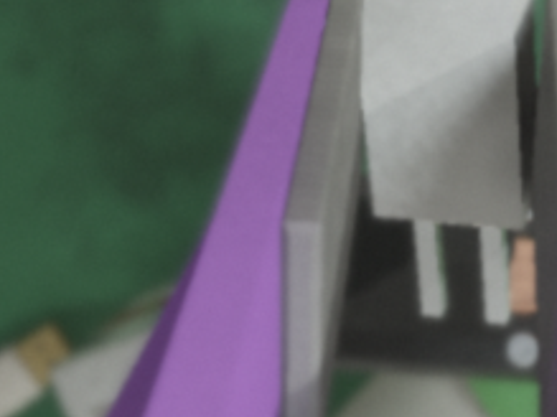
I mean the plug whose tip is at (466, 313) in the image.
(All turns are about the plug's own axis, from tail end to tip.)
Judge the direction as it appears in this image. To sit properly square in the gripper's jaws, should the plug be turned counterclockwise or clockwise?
counterclockwise

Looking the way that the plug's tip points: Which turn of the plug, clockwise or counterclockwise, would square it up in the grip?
counterclockwise

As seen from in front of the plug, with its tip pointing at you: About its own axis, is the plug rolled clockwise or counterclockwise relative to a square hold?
counterclockwise
